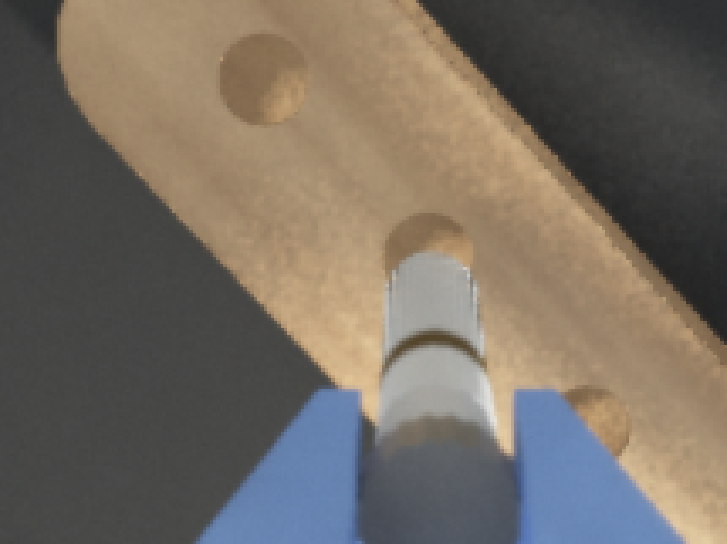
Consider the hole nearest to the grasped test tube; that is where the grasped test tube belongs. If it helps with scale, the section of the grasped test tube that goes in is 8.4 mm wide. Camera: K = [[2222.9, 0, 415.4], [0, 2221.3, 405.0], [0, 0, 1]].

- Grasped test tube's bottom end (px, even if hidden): (431, 294)
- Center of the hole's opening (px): (428, 257)
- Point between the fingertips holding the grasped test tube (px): (436, 468)
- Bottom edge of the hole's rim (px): (428, 302)
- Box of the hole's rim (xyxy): [382, 213, 473, 302]
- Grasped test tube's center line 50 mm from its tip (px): (436, 434)
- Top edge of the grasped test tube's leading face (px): (431, 254)
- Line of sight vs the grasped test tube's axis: 11°
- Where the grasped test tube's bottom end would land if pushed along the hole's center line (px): (430, 260)
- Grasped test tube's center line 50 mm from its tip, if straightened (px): (436, 434)
